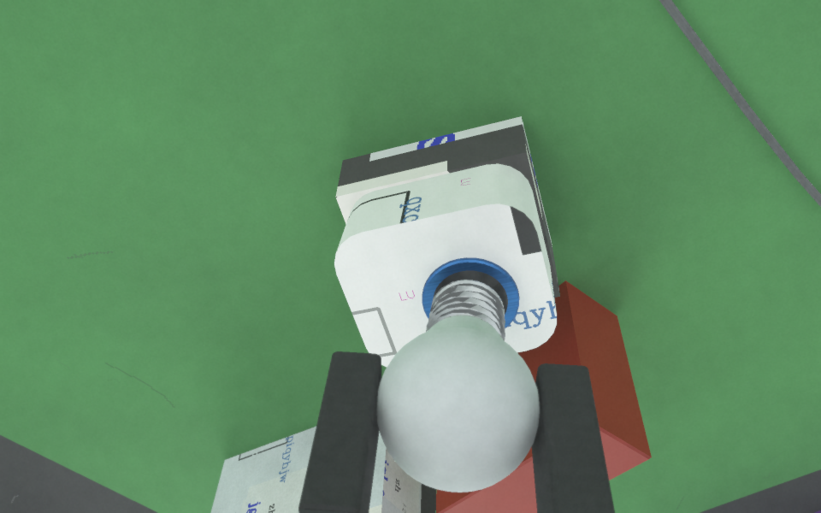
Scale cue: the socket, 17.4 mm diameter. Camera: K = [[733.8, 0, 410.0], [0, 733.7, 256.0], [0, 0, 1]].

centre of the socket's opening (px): [470, 302]
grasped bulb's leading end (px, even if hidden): [467, 311]
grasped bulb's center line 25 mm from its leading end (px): [461, 374]
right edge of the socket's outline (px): [507, 304]
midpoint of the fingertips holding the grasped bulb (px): [457, 388]
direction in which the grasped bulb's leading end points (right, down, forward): [0.12, -0.42, 0.90]
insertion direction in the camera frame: [0.09, -0.51, 0.85]
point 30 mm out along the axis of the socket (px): [466, 387]
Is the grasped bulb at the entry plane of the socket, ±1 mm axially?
no
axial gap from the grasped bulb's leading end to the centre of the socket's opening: 6.1 mm
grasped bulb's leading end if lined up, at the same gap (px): [469, 317]
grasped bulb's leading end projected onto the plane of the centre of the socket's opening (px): [468, 296]
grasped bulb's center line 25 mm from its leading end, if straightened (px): [464, 384]
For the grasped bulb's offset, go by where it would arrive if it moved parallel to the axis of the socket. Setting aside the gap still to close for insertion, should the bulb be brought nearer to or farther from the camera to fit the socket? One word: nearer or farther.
farther
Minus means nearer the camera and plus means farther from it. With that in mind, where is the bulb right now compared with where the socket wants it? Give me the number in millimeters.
-1.7 mm
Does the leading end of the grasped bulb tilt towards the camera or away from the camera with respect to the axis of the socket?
away
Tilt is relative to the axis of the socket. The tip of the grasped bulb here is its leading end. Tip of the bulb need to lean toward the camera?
Yes
